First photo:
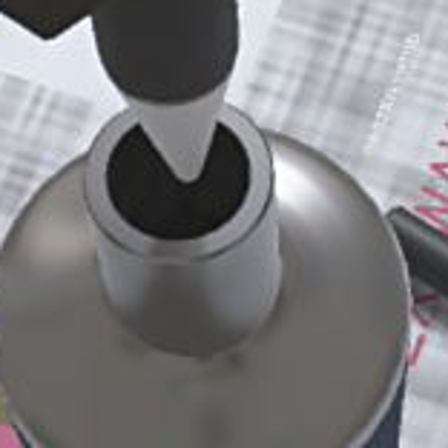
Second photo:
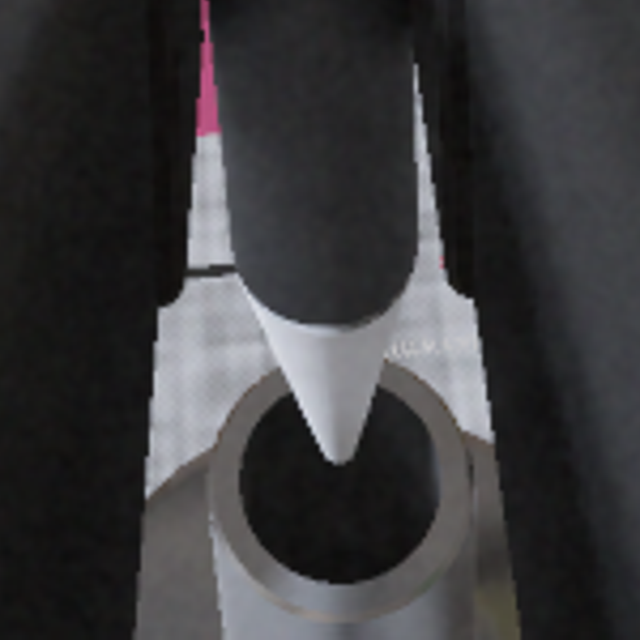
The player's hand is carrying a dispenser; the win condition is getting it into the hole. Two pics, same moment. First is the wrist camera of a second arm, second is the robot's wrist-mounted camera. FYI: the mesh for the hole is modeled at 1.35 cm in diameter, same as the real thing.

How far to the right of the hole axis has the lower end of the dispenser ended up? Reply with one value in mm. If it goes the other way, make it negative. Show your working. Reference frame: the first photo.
Tip at (187, 170), hole at (178, 174)
Gap along the axis ≈ 1.8 mm
Pushed straight in, it lands at (189, 179)
Its miss has a component of 9.9 px to the right
Scale that way ≈ 10.94 px/mm
Offset = 9.9 / 10.94 = 0.9 mm
Answer: +0.9
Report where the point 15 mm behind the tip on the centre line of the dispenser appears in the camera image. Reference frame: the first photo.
(175, 89)
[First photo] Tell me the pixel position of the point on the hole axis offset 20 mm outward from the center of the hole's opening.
(162, 67)
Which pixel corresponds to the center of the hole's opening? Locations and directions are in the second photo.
(340, 477)
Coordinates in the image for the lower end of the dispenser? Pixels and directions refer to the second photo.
(338, 445)
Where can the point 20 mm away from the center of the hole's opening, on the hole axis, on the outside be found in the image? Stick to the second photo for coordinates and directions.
(328, 300)
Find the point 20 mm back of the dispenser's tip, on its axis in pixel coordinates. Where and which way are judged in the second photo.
(326, 268)
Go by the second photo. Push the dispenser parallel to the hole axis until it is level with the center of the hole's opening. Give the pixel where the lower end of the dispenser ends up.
(339, 461)
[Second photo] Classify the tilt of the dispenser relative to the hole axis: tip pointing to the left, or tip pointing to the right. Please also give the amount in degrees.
0°
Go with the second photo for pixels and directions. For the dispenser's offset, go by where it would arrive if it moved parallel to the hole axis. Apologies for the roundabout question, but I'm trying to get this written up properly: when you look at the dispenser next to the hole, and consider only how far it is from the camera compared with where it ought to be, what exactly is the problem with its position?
It's too far from the camera
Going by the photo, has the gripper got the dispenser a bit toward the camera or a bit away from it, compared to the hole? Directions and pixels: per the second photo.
A bit away from the camera, 1.1 mm.
